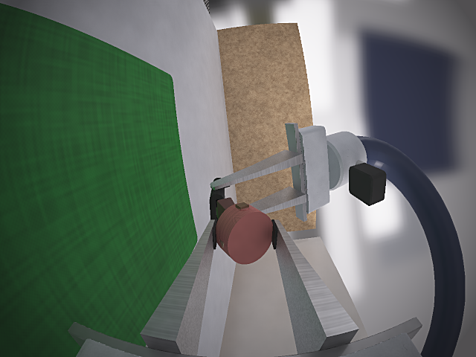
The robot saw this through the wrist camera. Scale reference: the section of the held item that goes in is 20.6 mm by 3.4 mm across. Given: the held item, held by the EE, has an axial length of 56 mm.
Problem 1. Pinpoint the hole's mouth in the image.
(217, 209)

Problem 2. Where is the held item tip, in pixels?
(217, 212)

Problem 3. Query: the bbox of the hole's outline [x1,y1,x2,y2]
[215, 199, 220, 219]

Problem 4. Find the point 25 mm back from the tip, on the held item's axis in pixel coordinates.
(230, 222)

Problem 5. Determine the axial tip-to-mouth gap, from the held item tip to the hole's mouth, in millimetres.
16

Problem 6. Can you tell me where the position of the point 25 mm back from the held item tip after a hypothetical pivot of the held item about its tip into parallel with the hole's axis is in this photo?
(215, 225)

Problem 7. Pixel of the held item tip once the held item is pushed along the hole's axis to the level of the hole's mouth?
(217, 205)

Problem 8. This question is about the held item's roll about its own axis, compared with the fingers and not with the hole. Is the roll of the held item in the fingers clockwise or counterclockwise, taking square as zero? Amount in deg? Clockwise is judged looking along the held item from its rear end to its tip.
4 degrees counterclockwise

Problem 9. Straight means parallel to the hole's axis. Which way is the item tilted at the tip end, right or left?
Left

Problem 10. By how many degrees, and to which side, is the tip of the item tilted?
26° to the left

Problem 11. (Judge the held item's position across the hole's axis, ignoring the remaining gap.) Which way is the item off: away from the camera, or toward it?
toward

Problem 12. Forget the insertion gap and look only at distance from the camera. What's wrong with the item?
Too close to the camera.

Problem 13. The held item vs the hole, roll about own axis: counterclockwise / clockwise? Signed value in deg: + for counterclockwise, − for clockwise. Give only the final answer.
3

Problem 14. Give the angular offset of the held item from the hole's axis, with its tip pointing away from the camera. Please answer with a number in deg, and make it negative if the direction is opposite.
6

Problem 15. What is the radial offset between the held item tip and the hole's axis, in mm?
5
